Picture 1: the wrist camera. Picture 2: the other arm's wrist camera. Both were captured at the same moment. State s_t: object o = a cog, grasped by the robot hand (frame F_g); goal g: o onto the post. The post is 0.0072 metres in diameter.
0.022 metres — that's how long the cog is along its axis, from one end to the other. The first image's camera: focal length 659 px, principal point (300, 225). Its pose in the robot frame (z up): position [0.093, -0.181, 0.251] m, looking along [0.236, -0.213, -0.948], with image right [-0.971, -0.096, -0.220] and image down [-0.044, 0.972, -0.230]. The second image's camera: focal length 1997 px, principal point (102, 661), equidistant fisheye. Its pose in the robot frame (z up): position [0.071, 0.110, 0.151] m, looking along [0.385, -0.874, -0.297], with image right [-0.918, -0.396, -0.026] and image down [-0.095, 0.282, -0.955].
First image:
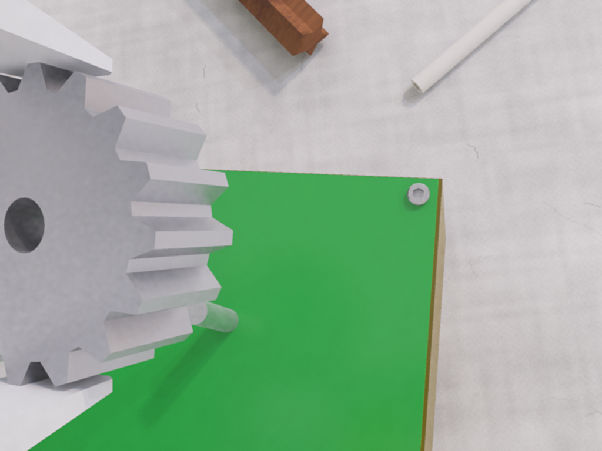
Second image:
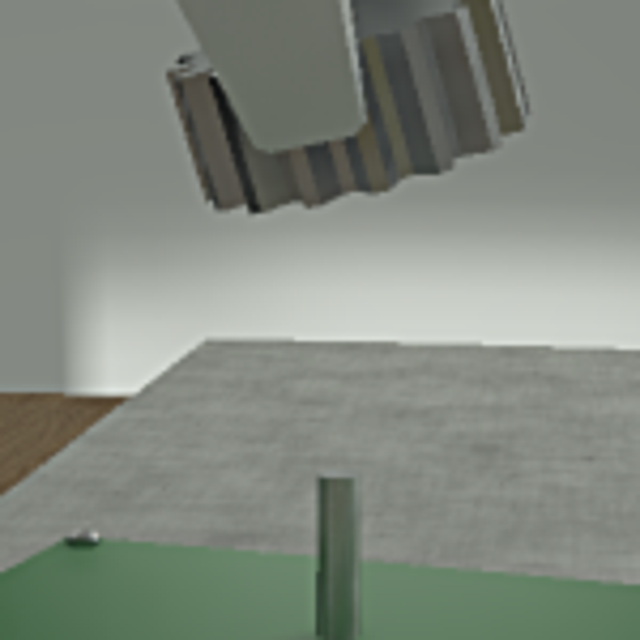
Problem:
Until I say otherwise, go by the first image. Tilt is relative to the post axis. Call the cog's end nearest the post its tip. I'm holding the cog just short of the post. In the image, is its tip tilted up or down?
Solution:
Up
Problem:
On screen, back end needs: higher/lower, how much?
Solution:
Higher, 16°
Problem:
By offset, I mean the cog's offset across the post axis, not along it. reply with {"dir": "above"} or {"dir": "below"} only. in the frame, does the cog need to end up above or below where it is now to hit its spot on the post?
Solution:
{"dir": "below"}
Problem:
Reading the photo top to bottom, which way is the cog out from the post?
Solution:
Toward the top
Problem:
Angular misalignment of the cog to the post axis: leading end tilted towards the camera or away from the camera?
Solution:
Towards
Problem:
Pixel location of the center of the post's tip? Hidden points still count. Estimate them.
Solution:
(194, 311)
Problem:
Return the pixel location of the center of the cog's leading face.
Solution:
(114, 225)
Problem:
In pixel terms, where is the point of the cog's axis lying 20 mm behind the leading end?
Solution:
(35, 225)
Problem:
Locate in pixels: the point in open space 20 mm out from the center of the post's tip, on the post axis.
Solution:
(163, 302)
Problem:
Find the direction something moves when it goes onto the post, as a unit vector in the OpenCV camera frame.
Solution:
[0.22, 0.23, 0.95]
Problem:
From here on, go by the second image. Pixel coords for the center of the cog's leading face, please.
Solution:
(367, 155)
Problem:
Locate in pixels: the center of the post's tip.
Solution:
(339, 473)
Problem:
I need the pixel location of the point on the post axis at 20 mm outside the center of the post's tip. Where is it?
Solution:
(339, 351)
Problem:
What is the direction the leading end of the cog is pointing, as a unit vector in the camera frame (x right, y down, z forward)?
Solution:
[0.30, 0.86, 0.41]
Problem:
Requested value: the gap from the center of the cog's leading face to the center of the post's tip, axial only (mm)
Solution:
50.8 mm
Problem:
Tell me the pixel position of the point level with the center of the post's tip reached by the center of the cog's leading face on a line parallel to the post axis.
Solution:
(368, 460)
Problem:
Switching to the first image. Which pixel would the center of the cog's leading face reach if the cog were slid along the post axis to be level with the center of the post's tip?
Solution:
(205, 268)
